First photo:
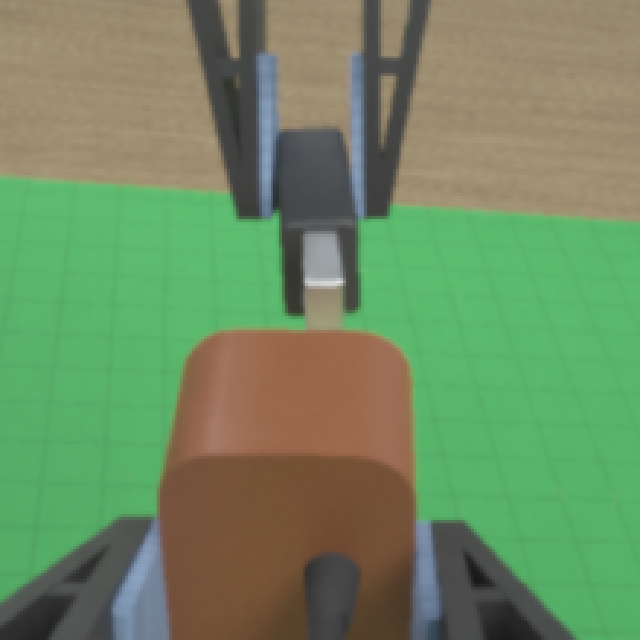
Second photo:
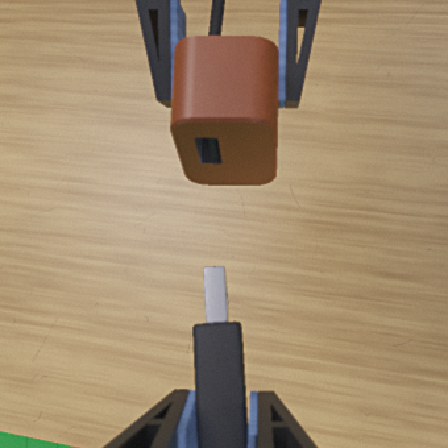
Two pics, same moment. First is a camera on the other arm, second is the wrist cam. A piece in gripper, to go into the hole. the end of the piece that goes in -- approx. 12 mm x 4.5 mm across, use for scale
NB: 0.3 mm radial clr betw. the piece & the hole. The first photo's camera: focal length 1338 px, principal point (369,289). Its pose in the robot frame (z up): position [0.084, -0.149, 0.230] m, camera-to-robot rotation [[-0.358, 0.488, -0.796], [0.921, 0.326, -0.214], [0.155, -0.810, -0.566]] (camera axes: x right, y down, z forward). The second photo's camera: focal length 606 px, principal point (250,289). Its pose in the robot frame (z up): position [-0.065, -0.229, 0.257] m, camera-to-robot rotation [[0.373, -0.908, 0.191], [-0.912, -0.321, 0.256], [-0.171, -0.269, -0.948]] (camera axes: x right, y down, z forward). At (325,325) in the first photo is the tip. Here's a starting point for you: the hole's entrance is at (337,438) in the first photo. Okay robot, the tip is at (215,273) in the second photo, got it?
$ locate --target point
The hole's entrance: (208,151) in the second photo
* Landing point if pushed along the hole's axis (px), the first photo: (317,470)
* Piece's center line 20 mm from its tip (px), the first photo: (317,239)
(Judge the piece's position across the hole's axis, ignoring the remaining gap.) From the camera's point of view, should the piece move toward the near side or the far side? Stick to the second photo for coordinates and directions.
Toward the near side.
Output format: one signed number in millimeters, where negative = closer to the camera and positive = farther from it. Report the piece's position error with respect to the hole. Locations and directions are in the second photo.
4.1
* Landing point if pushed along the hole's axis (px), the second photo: (219,160)
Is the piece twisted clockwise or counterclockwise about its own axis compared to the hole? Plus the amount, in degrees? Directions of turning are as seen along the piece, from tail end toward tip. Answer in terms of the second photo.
1 degree clockwise
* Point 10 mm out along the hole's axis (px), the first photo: (339,379)
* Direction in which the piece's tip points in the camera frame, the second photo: [-0.06, -0.97, 0.24]
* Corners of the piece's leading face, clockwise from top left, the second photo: (203,266), (224,265), (227,280), (207,281)
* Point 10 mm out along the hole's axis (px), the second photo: (207,193)
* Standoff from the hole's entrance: 26.7 mm
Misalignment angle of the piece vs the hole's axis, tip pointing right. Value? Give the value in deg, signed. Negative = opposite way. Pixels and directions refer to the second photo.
-5
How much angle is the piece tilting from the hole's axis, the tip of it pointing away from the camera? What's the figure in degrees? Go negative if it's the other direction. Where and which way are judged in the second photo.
1
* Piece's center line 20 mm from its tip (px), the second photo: (220,365)
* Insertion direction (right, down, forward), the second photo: [0.02, -0.97, 0.23]
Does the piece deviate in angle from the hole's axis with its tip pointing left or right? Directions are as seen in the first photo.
Right
